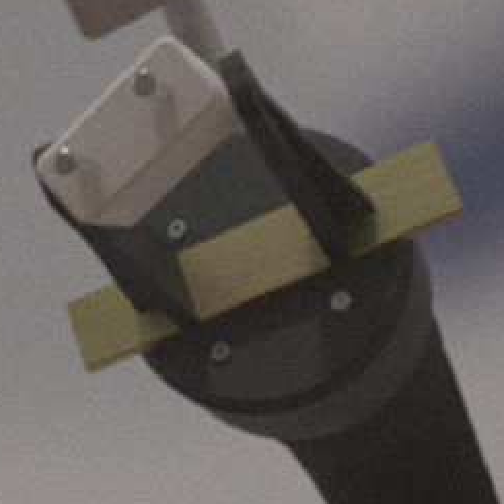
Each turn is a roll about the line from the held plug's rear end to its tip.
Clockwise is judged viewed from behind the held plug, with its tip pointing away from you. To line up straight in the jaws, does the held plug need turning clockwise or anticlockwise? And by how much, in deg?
anticlockwise, 19°
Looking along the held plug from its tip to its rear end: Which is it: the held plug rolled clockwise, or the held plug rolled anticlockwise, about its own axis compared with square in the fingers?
anticlockwise
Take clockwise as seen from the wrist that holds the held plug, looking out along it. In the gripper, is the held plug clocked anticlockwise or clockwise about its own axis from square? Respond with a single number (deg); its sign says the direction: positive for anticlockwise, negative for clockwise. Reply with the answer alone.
-19
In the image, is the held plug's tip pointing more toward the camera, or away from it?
toward
